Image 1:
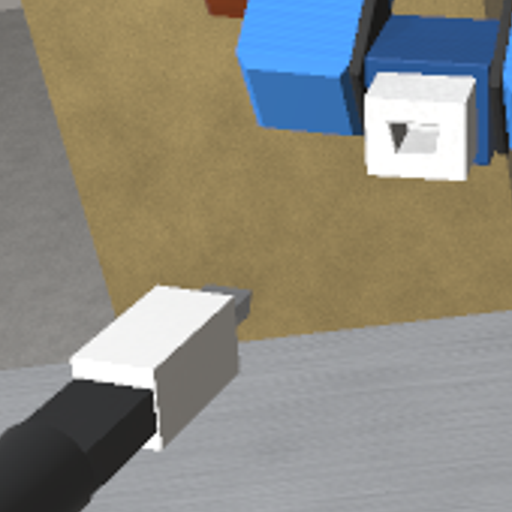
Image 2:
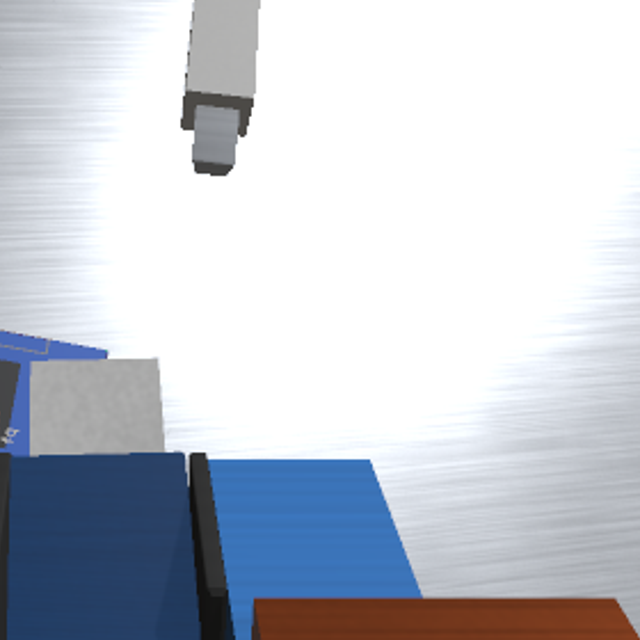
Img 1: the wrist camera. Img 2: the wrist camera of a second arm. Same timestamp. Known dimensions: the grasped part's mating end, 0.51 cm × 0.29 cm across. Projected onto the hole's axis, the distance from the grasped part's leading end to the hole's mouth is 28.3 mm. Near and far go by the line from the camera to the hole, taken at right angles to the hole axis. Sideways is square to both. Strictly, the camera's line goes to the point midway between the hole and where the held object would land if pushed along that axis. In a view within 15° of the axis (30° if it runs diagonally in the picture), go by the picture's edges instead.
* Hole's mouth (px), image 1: (415, 139)
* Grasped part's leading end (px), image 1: (231, 299)
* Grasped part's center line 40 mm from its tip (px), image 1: (38, 475)
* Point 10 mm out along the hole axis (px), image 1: (400, 172)
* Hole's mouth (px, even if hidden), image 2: (93, 379)
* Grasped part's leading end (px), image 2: (212, 169)
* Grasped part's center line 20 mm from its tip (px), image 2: (222, 36)
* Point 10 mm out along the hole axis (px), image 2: (90, 282)
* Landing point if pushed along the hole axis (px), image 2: (240, 407)
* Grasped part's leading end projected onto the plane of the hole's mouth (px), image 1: (292, 196)
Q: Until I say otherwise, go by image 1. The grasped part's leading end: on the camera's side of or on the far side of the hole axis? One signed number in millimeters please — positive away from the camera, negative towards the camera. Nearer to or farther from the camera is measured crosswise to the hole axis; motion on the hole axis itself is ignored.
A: 13.7
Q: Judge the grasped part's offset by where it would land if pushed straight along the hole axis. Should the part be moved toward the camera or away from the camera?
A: toward the camera
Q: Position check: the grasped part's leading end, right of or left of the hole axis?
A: Left
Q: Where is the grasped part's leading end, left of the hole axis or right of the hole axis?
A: Left
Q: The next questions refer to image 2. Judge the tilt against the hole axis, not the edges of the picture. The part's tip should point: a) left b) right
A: b
